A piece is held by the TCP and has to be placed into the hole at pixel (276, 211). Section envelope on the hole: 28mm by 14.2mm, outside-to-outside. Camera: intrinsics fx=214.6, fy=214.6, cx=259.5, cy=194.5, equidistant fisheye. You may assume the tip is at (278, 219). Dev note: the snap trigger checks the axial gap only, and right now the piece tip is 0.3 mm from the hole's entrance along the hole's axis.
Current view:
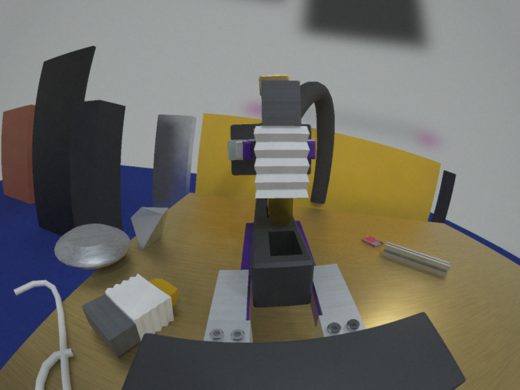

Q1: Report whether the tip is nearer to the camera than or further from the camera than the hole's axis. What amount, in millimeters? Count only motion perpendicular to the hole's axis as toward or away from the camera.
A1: Unclear from this view: probably between 26.0 mm nearer and 15.0 mm nearer. A closer look or another angle would help.

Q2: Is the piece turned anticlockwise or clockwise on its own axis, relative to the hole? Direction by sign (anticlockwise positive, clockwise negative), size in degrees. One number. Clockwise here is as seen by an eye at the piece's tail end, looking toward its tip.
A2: 0

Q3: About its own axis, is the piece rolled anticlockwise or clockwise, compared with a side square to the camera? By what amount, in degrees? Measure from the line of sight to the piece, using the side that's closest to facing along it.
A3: 4 degrees anticlockwise
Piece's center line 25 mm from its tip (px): (279, 180)
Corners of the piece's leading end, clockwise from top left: (270, 214), (285, 214), (288, 224), (271, 225)
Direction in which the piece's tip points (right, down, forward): [0.02, 0.98, 0.21]
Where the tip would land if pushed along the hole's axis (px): (278, 219)
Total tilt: 2 degrees
